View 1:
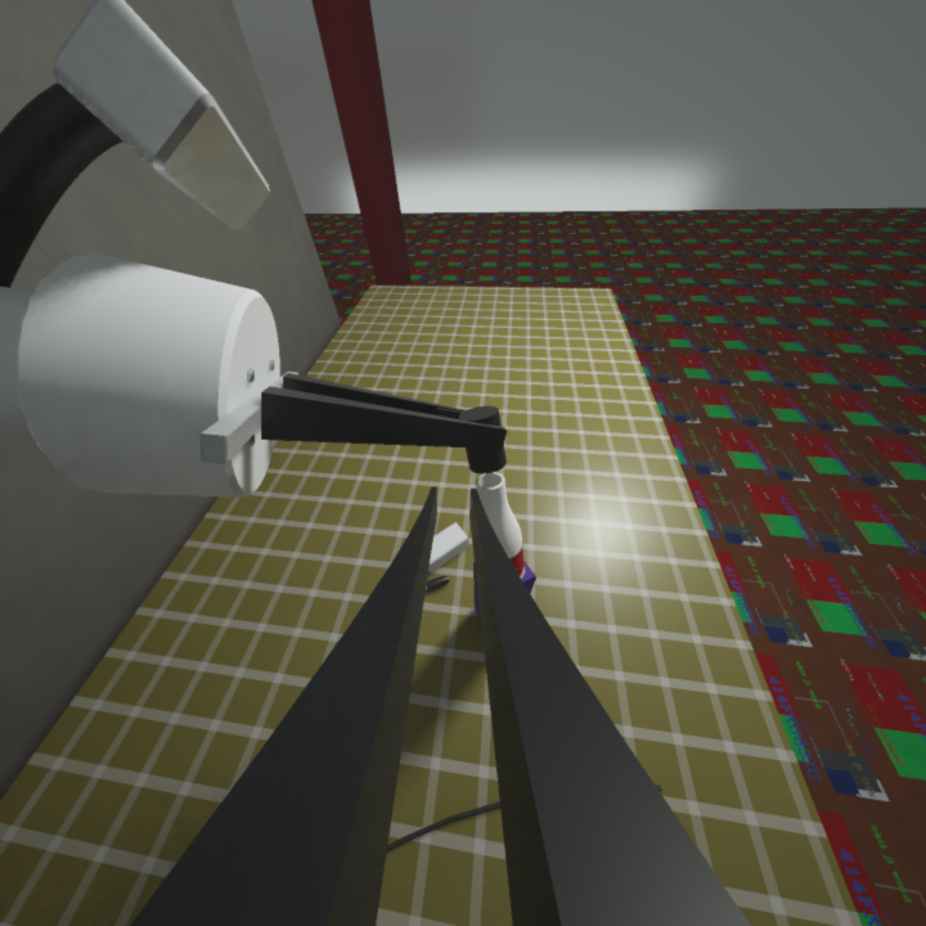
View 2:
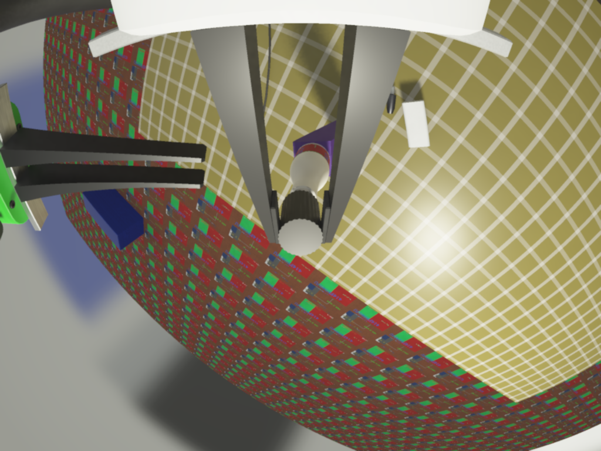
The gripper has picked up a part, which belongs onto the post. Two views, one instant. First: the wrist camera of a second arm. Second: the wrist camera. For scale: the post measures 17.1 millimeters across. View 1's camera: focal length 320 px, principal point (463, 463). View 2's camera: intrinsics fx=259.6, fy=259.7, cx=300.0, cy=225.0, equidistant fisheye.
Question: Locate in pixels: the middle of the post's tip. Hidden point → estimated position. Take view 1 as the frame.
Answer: (490, 480)
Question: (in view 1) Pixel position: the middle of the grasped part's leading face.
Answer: (487, 464)
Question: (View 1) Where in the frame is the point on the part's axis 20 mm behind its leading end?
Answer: (482, 432)
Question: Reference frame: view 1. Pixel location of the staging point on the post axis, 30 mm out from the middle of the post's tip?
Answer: (483, 436)
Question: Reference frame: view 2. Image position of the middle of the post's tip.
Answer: (302, 198)
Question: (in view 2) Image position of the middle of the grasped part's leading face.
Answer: (300, 206)
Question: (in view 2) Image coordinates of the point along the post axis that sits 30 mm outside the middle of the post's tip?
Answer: (296, 223)
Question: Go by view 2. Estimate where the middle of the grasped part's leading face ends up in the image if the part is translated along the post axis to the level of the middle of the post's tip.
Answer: (302, 198)
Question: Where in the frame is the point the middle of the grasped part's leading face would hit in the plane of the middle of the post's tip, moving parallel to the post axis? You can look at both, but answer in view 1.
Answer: (490, 480)
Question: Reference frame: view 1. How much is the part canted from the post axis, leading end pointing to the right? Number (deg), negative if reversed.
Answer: +2
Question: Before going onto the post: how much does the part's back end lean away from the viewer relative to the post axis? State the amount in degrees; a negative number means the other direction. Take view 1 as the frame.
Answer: +7
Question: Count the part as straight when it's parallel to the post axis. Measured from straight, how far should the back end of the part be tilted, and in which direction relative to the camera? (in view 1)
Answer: 7°, toward the camera
